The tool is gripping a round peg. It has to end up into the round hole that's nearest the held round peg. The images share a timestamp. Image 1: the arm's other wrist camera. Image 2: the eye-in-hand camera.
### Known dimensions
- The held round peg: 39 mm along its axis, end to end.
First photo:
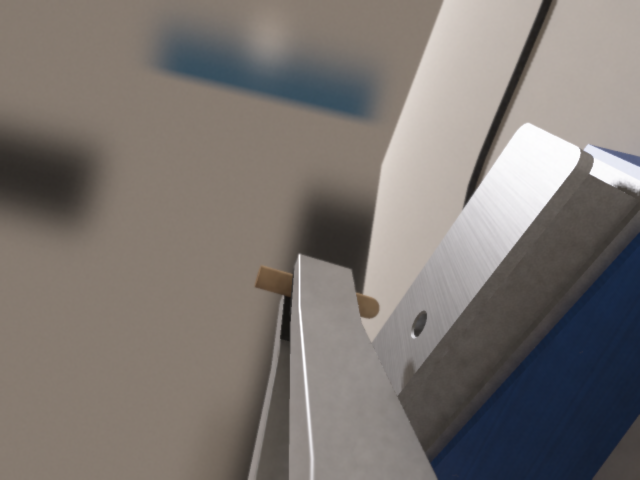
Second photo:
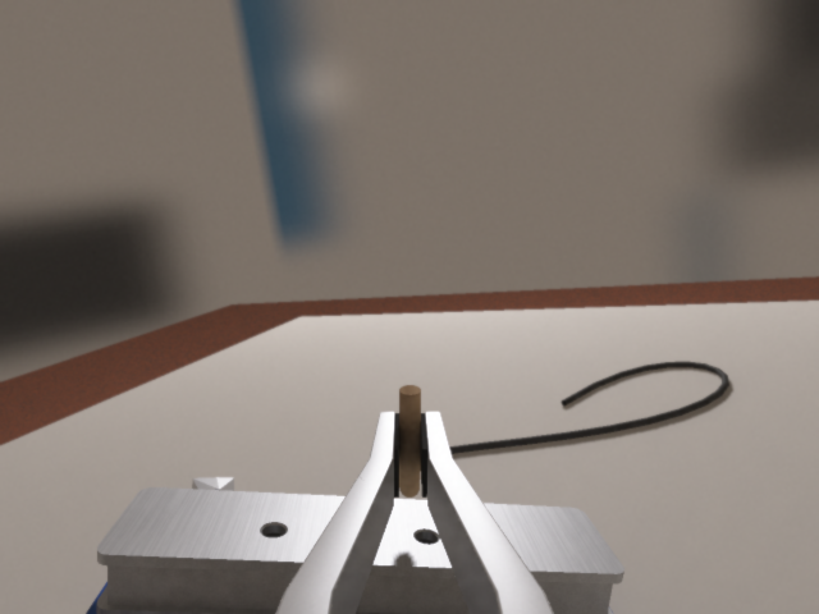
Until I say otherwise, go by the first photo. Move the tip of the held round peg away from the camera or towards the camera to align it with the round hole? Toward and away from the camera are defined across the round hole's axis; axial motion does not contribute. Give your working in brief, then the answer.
The first photo: tip at (378, 310), round hole at (418, 324)
The second photo: tip at (409, 495), round hole at (426, 536)
Let g be the gap along the axis, d the offset away from the first photo's camera, and s the offset downward in the first photo
s ≈ 1.4 mm
In the first photo it looks 12.6 mm out along the axis: 0.92 g + 0.38 d = 12.6
In the second photo it looks -7.1 mm across the axis (right is positive): -0.64 d - 0.77 s = -7.1
Solving: g = 9.8 mm, d = 9.4 mm
Answer: towards
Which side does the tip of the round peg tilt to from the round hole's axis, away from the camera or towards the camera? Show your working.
If it were straight, the round peg would be seen about 73° from end-on
It's seen about 70° from end-on
Its rear end leans 73 - 70 = 3° towards the camera, so its tip points away from the camera
Answer: away
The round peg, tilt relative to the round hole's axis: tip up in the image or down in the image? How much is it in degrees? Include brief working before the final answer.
Tip at (378, 310)
30 mm back along its center line: (286, 284)
If it were straight, that would be at (291, 269)
The difference has a component of 15.4 px down in the image
At about 3.34 px/mm, that's 15.4 / 3.34 = 4.6 mm
Its rear end leans asin(4.6 / 30) = 9° that way, so its tip points up in the image
Answer: 9 degrees up
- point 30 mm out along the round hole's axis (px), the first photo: (326, 280)
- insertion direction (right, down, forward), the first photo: [0.90, 0.43, 0.10]
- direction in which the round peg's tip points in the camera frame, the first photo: [0.94, 0.29, 0.17]
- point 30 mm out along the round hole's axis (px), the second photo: (436, 449)
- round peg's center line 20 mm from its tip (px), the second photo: (409, 442)
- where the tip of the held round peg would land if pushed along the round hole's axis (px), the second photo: (406, 522)
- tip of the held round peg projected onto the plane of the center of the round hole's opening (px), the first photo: (406, 323)
